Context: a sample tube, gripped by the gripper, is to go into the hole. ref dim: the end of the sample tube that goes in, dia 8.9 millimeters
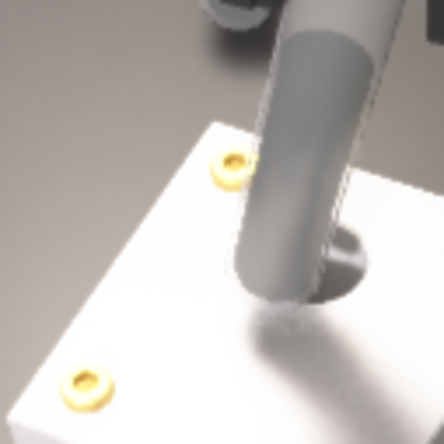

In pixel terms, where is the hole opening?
(315, 260)
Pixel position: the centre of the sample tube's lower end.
(269, 281)
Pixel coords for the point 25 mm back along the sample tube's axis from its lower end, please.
(330, 55)
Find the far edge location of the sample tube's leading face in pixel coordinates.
(265, 250)
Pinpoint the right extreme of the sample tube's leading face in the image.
(311, 285)
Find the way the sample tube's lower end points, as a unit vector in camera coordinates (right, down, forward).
[-0.22, 0.54, 0.81]
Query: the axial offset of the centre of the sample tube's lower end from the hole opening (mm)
3 mm
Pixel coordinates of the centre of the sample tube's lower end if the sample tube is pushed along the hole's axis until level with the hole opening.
(272, 304)
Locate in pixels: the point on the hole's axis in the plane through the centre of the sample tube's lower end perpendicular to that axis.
(313, 236)
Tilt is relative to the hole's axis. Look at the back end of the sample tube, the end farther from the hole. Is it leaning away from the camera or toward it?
Away
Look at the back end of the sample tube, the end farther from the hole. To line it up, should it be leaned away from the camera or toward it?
Toward it
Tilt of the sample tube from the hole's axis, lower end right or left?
left
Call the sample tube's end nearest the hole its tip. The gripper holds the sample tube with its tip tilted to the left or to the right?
The tip is tilted to the left.
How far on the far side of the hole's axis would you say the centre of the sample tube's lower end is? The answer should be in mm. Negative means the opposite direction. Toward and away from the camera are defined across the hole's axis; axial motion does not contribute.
-5
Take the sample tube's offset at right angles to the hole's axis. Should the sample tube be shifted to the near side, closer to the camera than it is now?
No
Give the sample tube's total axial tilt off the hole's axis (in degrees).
17°
